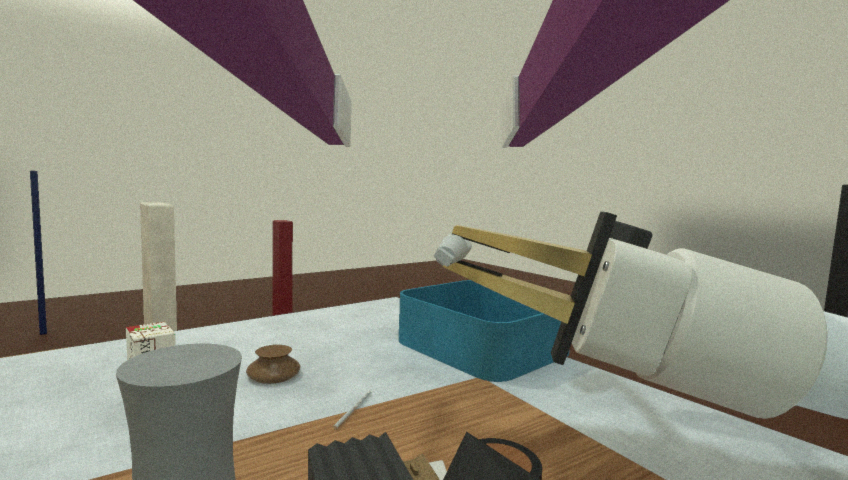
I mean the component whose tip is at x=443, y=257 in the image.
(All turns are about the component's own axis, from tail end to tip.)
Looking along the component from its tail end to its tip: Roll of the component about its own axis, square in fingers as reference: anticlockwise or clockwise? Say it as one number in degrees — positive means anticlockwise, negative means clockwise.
18
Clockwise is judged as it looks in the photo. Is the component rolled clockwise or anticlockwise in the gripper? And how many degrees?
18 degrees clockwise
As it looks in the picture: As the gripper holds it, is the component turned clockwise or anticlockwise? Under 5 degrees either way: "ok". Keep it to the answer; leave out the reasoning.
clockwise
